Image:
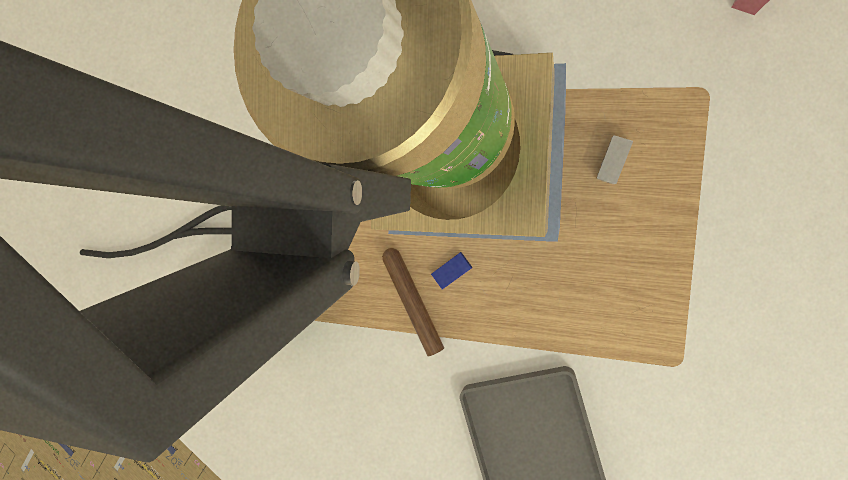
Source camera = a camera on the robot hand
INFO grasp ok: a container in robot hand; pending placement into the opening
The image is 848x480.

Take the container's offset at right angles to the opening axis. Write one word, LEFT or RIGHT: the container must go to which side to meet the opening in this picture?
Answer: LEFT

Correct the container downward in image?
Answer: Yes

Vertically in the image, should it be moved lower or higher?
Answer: Lower
